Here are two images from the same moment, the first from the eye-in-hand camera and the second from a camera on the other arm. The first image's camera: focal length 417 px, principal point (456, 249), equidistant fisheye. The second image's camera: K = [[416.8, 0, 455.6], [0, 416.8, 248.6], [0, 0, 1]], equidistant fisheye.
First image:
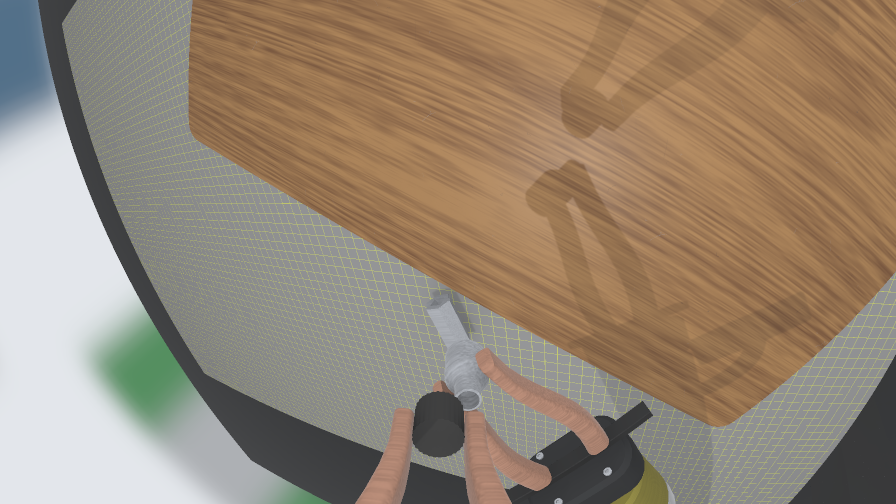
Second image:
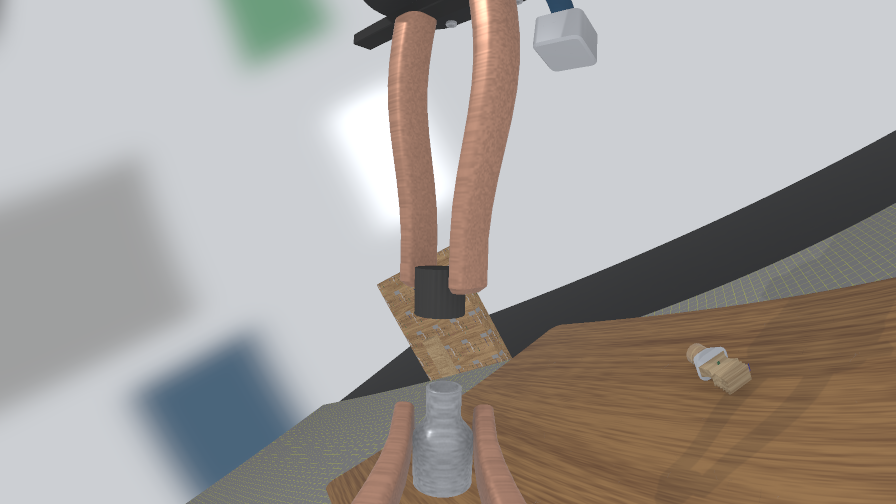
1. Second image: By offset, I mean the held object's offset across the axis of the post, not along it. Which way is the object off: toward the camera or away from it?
Away from the camera, 14.9 mm.
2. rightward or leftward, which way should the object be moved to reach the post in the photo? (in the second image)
rightward
